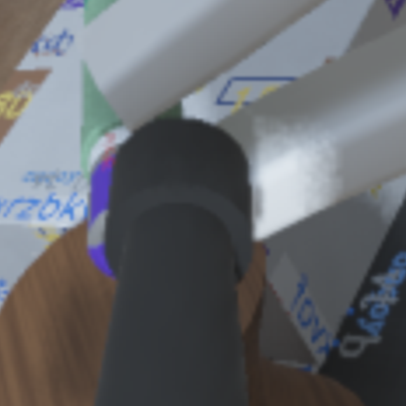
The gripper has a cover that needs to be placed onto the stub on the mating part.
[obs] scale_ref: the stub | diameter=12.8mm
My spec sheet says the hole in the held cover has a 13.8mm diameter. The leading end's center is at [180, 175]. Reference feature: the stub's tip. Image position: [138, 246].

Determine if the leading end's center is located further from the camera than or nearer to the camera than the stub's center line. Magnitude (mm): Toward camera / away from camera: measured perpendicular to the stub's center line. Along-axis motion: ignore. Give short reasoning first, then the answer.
Leading end at [180, 175], stub at [138, 246]
Gap along the axis ≈ 0.7 mm
Pushed straight on, it lands at [180, 172]
Its miss has a component of 71.1 px nearer to the camera
Scale that way ≈ 6.76 px/mm
Offset = 71.1 / 6.76 = 10.5 mm
So: Nearer, 10.5 mm
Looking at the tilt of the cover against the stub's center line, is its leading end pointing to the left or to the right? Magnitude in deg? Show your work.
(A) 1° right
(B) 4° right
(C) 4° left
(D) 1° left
Leading end at [180, 175]
30 mm back along its center line: [175, 326]
If it were straight, that would be at [194, 322]
The difference has a component of 20.0 px to the left
At about 9.66 px/mm, that's 20.0 / 9.66 = 2.1 mm
Its tail end leans asin(2.1 / 30) = 4° that way, so its leading end points to the right
So: B
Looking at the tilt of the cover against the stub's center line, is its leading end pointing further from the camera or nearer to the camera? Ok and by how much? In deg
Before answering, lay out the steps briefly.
If it were straight, the cover would be seen about 31° from end-on
It's seen about 32° from end-on
Its tail end leans 32 - 31 = 1° further from the camera, so its leading end points nearer to the camera
So: Nearer, 1°
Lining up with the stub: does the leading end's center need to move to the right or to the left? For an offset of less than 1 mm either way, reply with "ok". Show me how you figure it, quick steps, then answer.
Leading end at [180, 175], stub at [138, 246]
Gap along the axis ≈ 0.7 mm
Pushed straight on, it lands at [180, 172]
Its miss has a component of 47.4 px to the right
Scale that way ≈ 8.06 px/mm
Offset = 47.4 / 8.06 = 5.9 mm
So: Left
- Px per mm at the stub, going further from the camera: 6.5
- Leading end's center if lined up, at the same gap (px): [138, 249]
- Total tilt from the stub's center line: 4°
